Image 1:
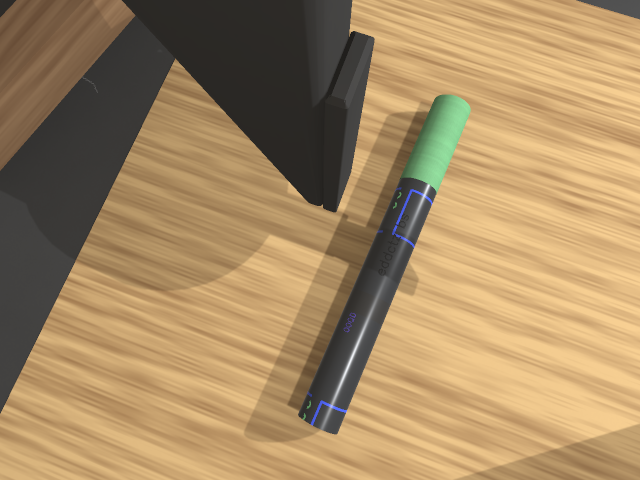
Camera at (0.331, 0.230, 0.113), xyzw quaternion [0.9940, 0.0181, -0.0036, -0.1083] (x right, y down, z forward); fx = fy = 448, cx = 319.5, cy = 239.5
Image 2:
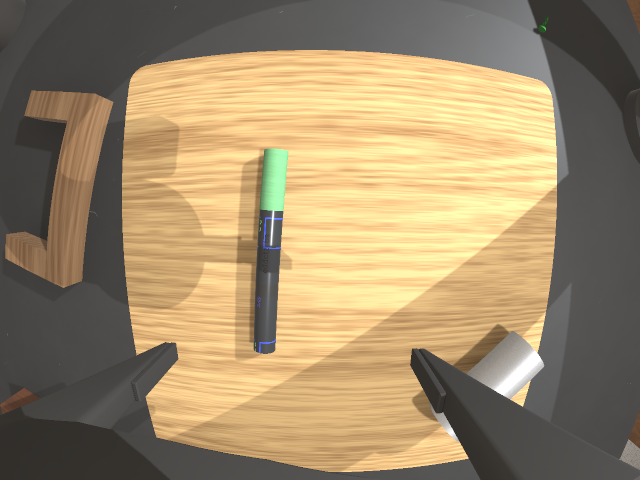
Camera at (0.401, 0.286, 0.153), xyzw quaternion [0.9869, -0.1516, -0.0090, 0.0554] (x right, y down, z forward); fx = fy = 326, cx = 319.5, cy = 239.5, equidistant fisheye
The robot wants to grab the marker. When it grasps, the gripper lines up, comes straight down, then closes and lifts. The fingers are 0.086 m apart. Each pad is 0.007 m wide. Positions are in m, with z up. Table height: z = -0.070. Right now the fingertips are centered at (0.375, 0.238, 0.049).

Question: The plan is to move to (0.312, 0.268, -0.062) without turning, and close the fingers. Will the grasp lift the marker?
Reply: No
